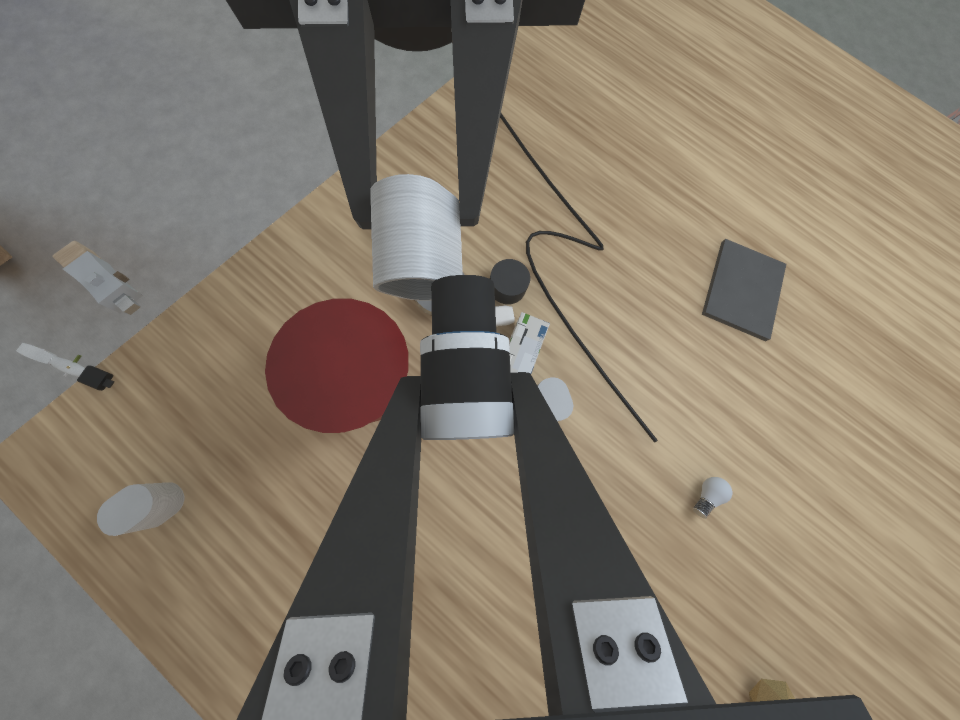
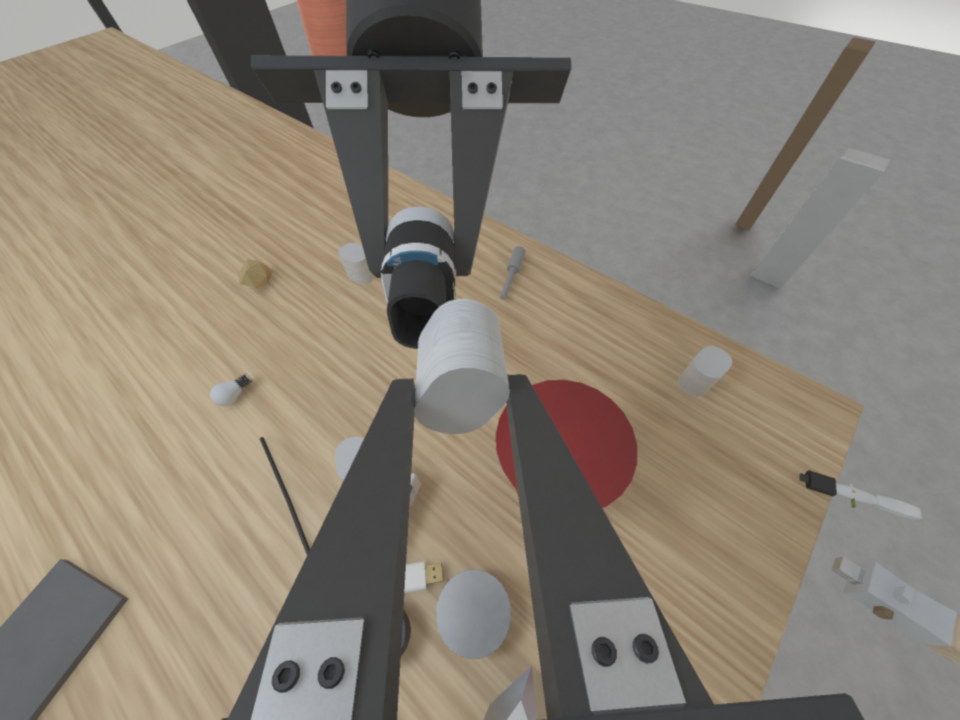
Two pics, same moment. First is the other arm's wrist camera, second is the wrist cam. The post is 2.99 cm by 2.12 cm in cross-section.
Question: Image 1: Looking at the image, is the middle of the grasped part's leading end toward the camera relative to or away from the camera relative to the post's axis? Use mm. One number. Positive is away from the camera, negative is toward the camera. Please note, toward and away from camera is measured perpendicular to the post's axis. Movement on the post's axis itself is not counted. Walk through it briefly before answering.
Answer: Image 1: leading end at [420, 290], post at [462, 290]
Image 2: leading end at [458, 334], post at [417, 323]
Let g be the gap along the axis, d the offset away from image 1's camera, and s the offset to the right in image 1
s ≈ -15.1 mm
In image 1 it looks 0.5 mm out along the axis: 0.94 g - 0.33 d - 0.02 s = 0.5
In image 2 it looks 3.1 mm out along the axis: 0.72 g + 0.68 d + 0.15 s = 3.1
Solving: g = 2.2 mm, d = 5.6 mm
So: 5.6
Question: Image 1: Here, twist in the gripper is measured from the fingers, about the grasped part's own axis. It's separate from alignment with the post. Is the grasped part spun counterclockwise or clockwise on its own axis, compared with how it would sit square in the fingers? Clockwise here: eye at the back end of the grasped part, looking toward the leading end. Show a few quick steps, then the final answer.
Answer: Across its leading end, its midline runs from [392, 295] to [450, 284]
Square in the fingers, that would run from [383, 291] to [456, 289]
So it's rolled about 30° clockwise
So: Clockwise
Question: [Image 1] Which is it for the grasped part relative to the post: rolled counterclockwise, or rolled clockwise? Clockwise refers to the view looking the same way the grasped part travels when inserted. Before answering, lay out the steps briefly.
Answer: Across its leading end, its midline runs from [392, 295] to [450, 284]
Matched to the post, that would run from [383, 291] to [456, 289]
So it's rolled about 30° clockwise
So: Clockwise
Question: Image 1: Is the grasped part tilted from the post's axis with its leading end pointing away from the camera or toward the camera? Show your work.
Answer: Leading end at [420, 290]
30 mm back along its center line: [417, 209]
If it were straight, that would be at [419, 213]
The difference has a component of 4.1 px toward the camera
At about 1.46 px/mm, that's 4.1 / 1.46 = 2.8 mm
Its back end leans asin(2.8 / 30) = 5° that way, so its leading end points away from the camera
So: Away
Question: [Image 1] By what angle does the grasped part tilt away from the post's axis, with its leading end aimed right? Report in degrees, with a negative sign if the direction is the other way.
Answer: 1
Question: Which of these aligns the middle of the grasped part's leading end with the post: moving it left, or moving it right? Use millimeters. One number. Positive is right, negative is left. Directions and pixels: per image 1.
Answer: 15.1
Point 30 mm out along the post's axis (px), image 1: [460, 211]
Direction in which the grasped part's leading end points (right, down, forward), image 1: [0.05, 1.00, -0.06]
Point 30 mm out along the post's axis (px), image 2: [412, 388]
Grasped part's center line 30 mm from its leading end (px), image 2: [460, 394]
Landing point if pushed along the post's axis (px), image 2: [458, 330]
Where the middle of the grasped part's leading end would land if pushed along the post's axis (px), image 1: [420, 296]
